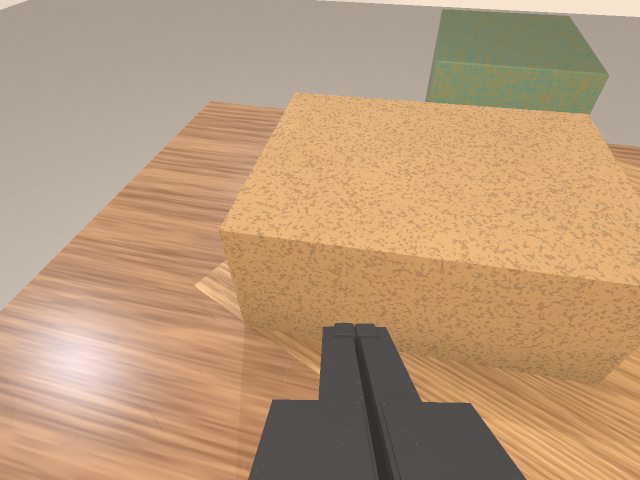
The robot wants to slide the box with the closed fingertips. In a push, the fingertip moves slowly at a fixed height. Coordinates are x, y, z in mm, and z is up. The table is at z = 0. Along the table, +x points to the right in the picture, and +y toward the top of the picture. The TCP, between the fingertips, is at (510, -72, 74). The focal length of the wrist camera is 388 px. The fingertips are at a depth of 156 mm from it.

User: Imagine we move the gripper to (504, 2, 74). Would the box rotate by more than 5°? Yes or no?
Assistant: Yes

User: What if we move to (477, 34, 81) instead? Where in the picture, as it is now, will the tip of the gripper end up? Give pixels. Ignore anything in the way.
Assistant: (286, 175)
